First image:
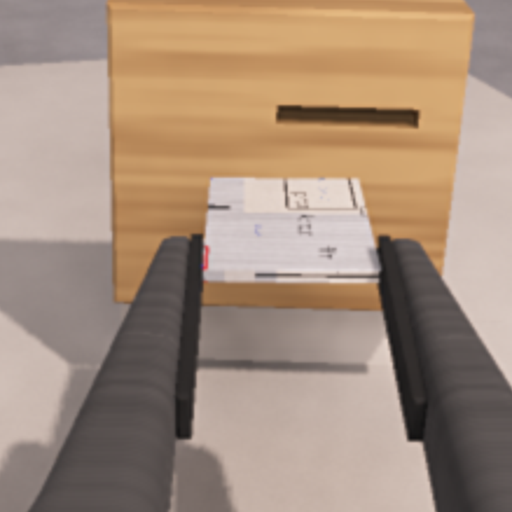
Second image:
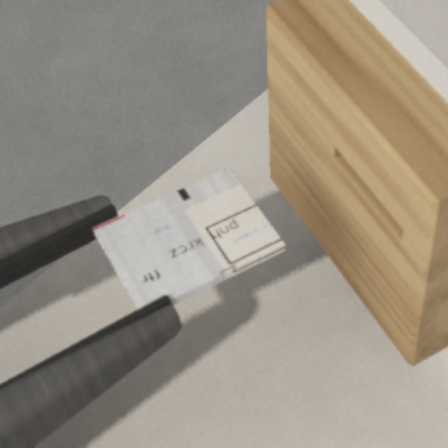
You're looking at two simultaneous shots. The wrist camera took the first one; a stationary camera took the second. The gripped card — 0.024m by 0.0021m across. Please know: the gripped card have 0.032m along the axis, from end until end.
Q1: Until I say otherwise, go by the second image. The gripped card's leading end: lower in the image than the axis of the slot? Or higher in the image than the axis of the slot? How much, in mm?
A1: 6.9 mm higher
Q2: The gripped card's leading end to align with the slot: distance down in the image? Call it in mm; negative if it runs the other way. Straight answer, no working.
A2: 6.9
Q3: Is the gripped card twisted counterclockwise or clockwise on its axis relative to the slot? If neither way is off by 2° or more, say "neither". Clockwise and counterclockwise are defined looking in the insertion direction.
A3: neither
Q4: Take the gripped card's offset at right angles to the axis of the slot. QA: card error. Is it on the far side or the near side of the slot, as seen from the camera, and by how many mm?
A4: Far side, 10.7 mm
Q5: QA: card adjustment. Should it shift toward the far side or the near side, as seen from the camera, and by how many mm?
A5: Near side, 10.7 mm
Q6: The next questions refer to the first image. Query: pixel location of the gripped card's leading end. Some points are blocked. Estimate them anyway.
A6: (284, 184)
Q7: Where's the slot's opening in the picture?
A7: (347, 116)
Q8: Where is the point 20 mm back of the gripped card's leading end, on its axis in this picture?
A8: (288, 237)
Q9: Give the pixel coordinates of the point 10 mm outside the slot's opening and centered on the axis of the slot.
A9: (352, 136)
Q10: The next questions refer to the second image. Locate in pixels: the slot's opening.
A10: (367, 192)
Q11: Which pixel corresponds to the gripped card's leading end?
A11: (257, 207)
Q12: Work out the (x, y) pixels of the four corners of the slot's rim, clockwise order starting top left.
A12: (334, 146), (403, 230), (402, 241), (334, 157)
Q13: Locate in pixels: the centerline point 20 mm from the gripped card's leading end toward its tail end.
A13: (171, 247)
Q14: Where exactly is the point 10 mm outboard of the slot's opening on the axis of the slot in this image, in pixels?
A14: (326, 212)
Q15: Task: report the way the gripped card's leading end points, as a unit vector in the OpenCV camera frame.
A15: [0.86, -0.36, 0.36]
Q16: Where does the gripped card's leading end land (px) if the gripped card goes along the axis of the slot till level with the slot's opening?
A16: (336, 170)
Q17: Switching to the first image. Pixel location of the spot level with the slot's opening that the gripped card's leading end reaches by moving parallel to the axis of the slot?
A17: (280, 141)
